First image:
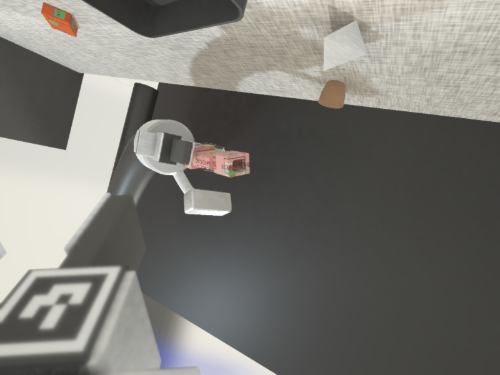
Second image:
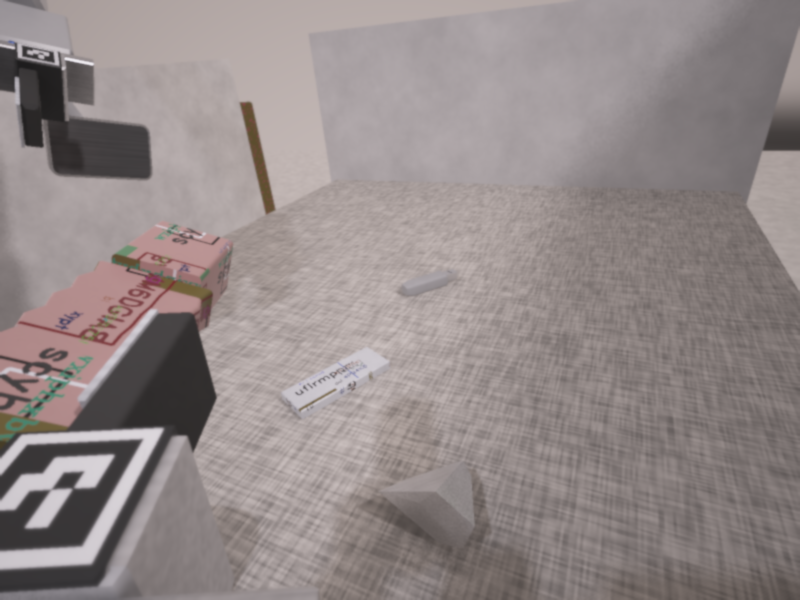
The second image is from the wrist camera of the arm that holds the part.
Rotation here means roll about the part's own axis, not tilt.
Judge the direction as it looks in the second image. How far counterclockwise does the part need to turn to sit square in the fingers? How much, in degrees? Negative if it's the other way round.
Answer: 18
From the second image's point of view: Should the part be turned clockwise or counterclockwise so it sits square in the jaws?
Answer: counterclockwise
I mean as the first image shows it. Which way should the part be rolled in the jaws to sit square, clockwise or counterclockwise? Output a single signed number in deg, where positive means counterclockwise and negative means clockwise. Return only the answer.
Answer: -18
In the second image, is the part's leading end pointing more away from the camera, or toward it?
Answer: away
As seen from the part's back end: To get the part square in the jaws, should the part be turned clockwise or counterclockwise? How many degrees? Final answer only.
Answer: 18 degrees counterclockwise
